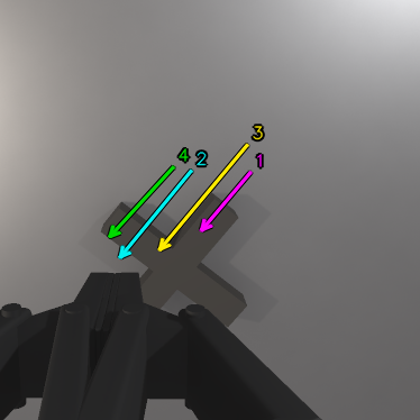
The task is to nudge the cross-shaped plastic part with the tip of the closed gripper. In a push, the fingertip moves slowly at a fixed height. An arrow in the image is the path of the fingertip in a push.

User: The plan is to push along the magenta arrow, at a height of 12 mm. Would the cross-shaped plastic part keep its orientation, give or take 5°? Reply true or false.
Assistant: true
